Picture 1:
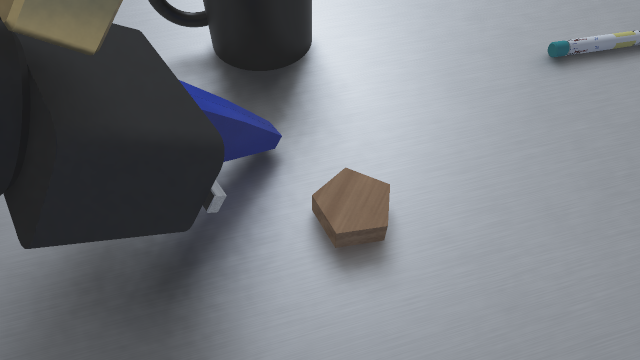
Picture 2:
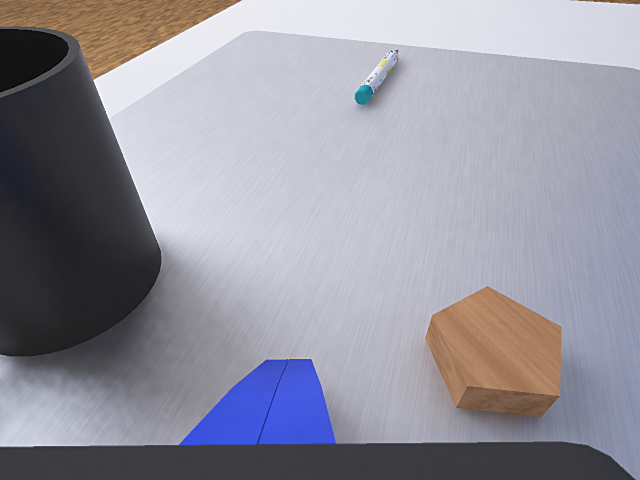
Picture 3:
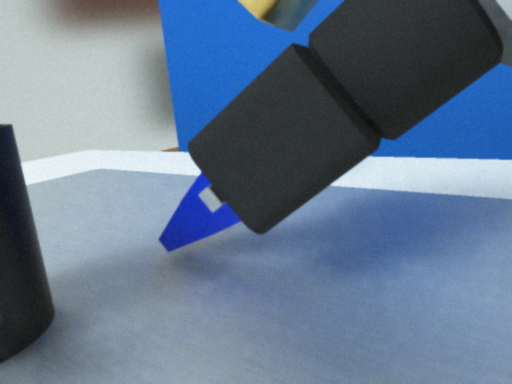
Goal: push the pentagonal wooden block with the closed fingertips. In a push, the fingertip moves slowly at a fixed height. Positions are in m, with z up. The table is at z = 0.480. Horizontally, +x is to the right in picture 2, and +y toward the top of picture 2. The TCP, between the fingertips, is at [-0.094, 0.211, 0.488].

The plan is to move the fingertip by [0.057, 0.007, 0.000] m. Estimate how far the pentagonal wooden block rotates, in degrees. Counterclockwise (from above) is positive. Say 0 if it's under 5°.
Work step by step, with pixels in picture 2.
The push goes from [289, 371] to [462, 352].
In picture 2, it goes mostly right.
The center of mass is at [493, 350].
The push's line passes through the center of mass.
Pushing right, through the center of mass, slides it with almost no turn.
Answer: 0

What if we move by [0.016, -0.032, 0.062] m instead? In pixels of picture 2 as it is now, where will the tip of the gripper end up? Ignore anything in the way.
[358, 364]

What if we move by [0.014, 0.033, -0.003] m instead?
[330, 295]

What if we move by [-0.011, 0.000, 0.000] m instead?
[253, 371]
